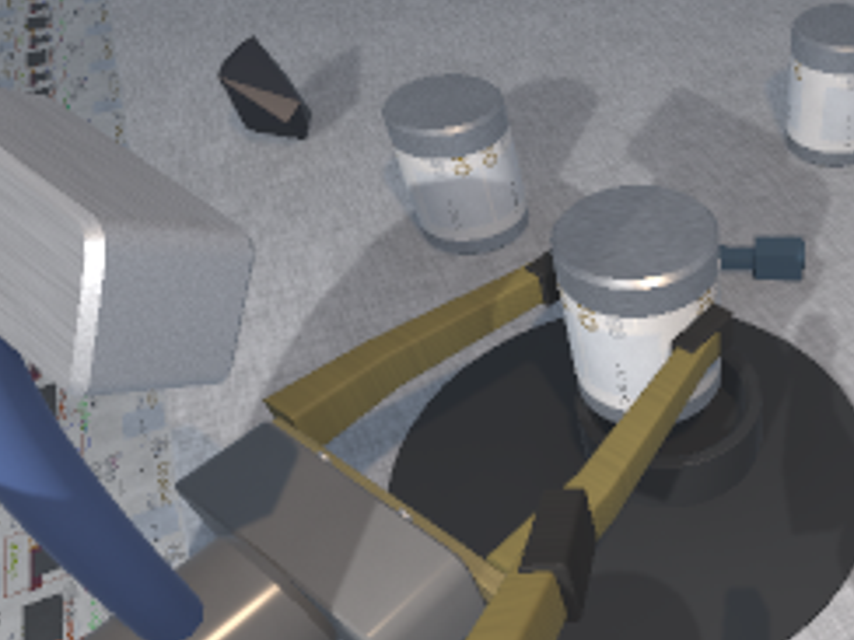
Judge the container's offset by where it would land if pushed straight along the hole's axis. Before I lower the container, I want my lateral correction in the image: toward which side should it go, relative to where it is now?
The right.
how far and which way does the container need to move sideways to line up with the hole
6.9 mm right
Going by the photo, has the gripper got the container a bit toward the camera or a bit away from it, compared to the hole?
A bit away from the camera, 6.8 mm.
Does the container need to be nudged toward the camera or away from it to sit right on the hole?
Toward it
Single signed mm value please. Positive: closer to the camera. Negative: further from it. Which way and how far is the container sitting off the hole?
-6.8
